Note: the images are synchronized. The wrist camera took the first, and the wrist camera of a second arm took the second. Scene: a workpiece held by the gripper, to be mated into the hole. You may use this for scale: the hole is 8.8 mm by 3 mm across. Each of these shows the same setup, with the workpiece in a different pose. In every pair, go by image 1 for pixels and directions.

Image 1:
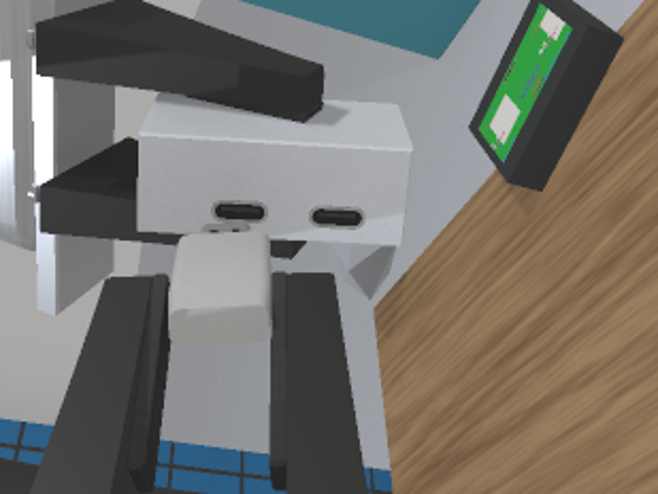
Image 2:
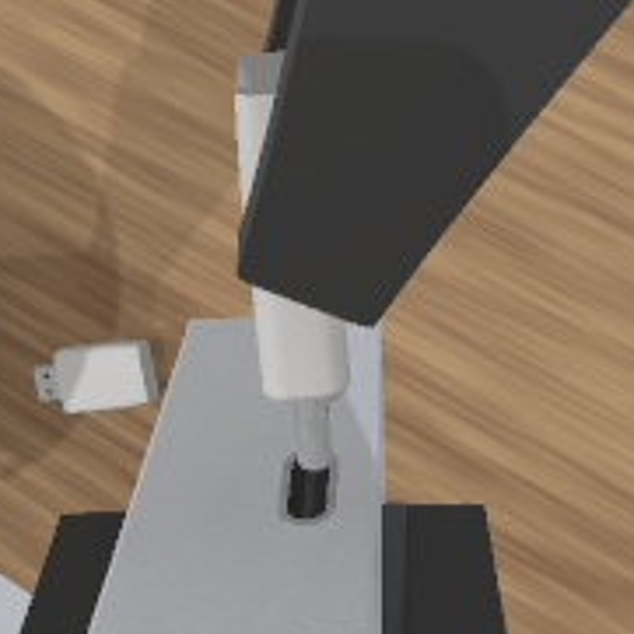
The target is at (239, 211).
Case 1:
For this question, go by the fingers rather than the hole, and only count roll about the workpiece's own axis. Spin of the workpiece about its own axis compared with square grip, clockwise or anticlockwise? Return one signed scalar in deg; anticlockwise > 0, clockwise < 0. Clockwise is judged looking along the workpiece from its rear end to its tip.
0

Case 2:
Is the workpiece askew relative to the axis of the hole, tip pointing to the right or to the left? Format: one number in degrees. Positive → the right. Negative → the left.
-3

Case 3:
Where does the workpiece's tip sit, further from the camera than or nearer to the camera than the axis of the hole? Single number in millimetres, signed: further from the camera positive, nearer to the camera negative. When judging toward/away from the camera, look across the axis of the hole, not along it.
1
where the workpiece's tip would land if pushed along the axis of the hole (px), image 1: (228, 215)

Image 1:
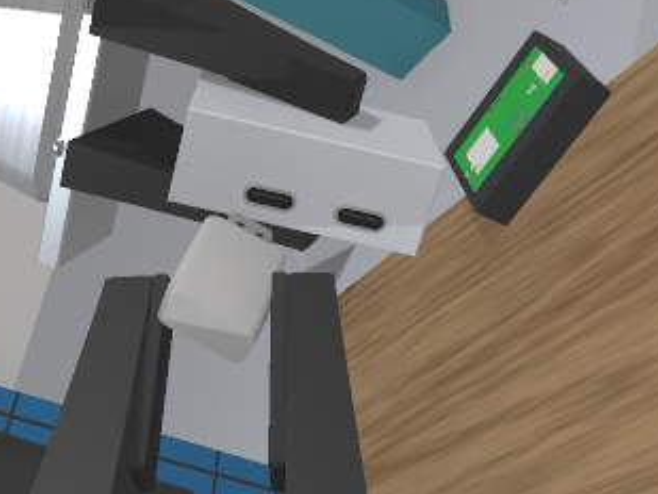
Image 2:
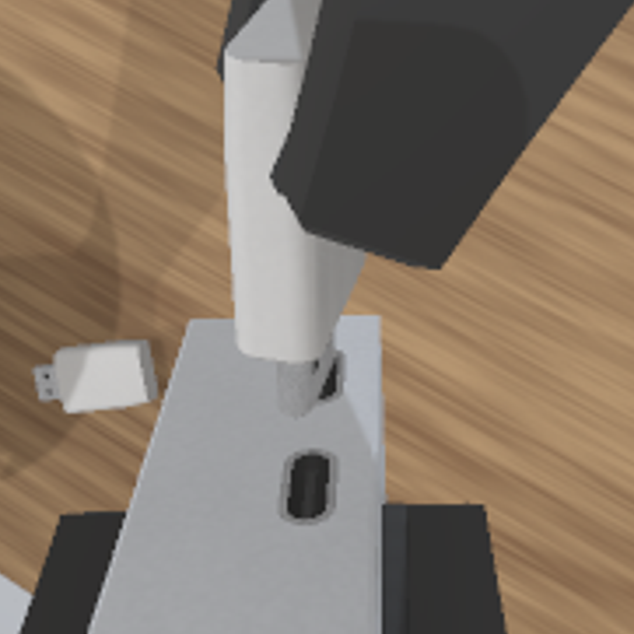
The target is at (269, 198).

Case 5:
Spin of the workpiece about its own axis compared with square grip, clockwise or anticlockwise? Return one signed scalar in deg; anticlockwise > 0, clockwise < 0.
-29

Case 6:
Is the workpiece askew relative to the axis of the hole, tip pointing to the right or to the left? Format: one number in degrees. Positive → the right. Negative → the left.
9
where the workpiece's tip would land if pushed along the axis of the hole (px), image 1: (254, 197)

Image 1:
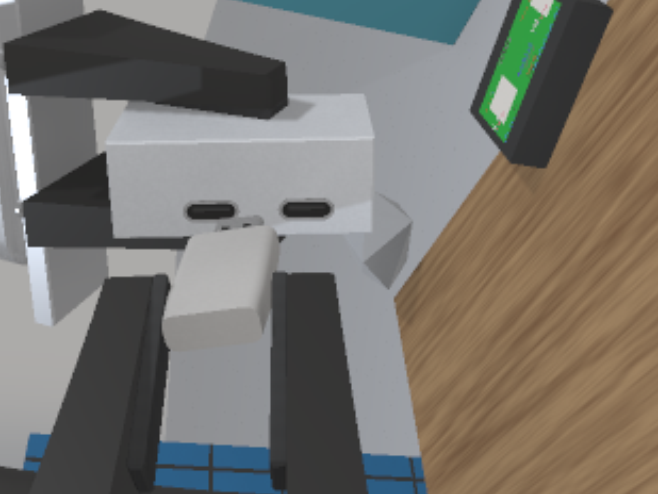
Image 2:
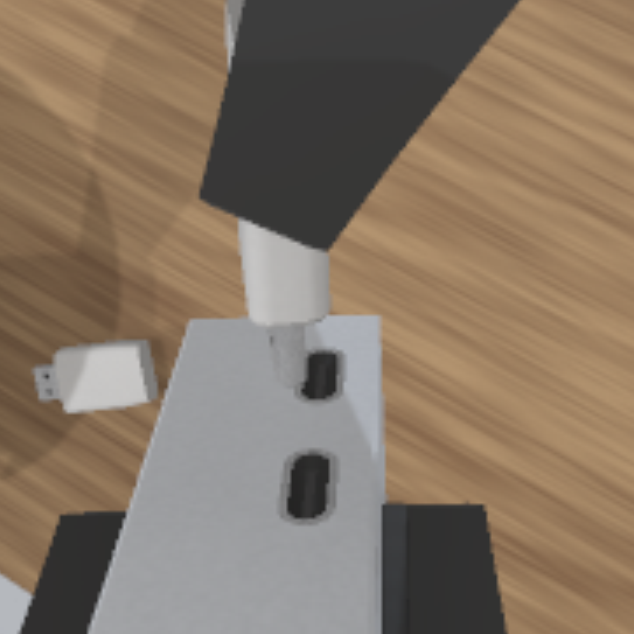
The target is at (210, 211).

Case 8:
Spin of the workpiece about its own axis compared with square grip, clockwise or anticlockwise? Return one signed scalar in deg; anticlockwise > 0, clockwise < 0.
10

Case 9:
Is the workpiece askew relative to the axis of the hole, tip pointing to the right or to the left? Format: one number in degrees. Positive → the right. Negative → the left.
4

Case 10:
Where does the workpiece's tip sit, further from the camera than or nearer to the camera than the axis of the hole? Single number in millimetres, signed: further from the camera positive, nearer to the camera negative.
-3
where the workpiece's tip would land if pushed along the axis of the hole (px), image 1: (243, 202)

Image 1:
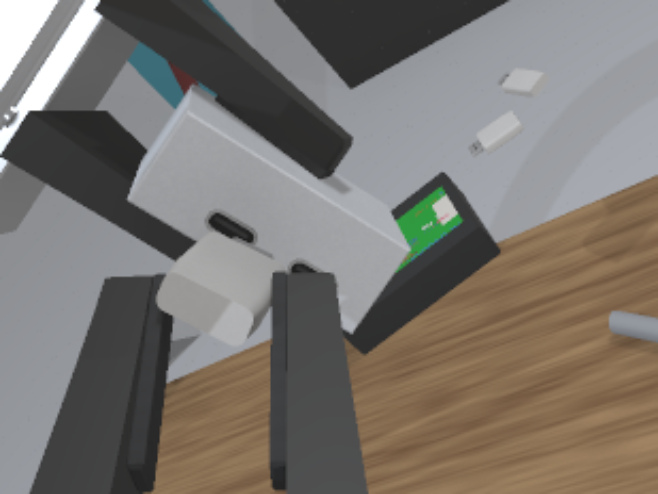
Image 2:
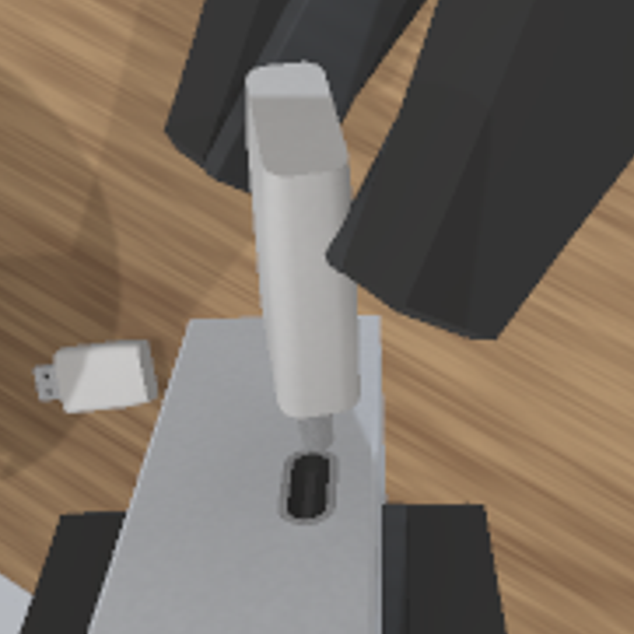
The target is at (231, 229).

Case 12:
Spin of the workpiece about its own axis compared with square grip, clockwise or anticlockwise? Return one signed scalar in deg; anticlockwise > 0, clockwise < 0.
-24

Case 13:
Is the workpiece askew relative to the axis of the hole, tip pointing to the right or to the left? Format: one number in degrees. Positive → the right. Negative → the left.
14

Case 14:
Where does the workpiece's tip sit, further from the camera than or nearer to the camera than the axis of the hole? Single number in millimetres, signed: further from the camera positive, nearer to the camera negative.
3
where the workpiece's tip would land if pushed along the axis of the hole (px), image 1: (251, 242)

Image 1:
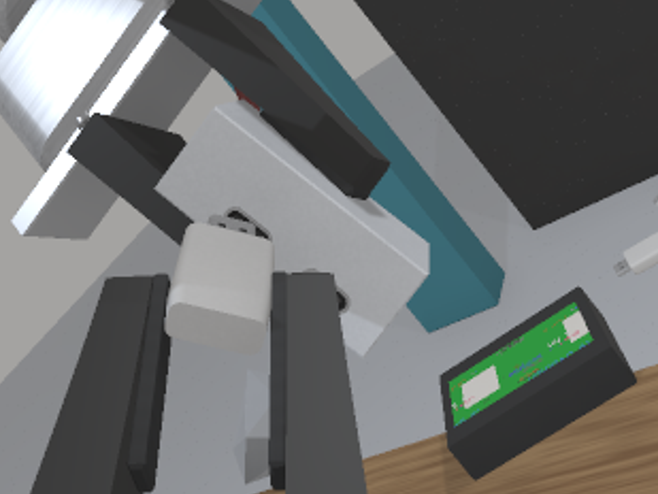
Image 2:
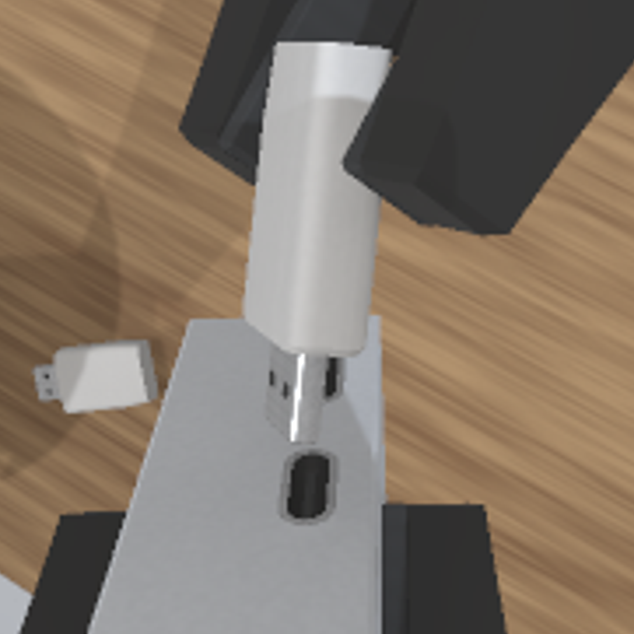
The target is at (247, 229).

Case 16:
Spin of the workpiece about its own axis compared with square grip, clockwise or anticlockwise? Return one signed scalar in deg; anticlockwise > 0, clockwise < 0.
-17

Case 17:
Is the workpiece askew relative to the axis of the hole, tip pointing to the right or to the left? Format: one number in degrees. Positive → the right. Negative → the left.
-9

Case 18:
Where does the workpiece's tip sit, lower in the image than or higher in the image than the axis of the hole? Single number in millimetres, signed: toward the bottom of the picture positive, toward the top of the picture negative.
-2
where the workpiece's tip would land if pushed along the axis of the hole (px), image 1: (240, 217)
